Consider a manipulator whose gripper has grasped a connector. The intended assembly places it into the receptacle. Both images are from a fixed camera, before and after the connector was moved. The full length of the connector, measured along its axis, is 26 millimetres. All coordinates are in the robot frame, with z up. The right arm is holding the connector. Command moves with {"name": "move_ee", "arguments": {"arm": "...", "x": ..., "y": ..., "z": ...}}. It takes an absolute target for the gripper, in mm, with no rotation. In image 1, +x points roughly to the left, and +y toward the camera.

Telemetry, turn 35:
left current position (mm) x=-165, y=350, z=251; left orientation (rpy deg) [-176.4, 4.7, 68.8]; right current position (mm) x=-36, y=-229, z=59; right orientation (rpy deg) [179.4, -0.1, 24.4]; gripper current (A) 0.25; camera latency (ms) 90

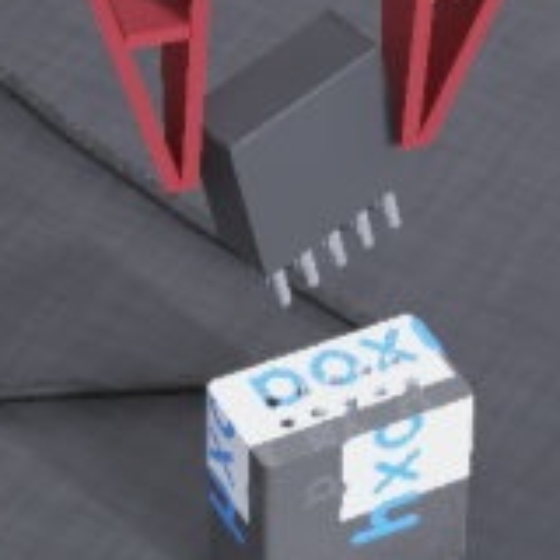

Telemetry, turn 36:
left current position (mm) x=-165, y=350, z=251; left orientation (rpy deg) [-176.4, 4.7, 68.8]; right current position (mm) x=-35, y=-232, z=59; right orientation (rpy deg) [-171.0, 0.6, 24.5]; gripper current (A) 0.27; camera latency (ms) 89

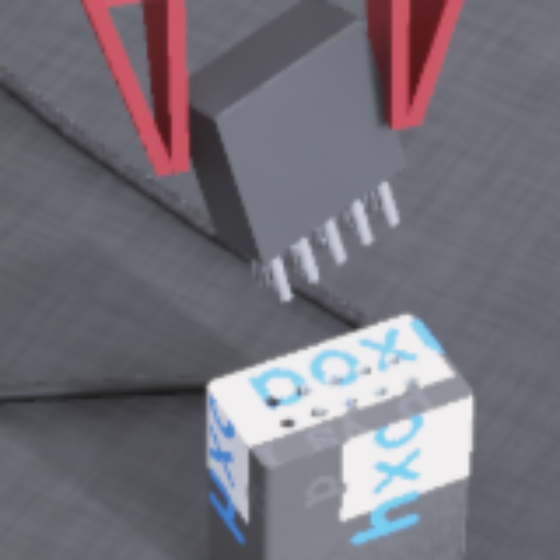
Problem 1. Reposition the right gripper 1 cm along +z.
{"name": "move_ee", "arguments": {"arm": "right", "x": -35, "y": -232, "z": 69}}
